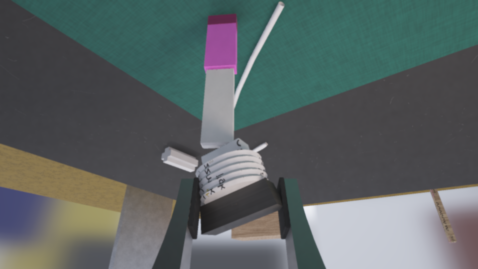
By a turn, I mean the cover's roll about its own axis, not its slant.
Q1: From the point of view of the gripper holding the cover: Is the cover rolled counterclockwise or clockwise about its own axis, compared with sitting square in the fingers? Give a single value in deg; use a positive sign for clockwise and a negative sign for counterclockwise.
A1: -28
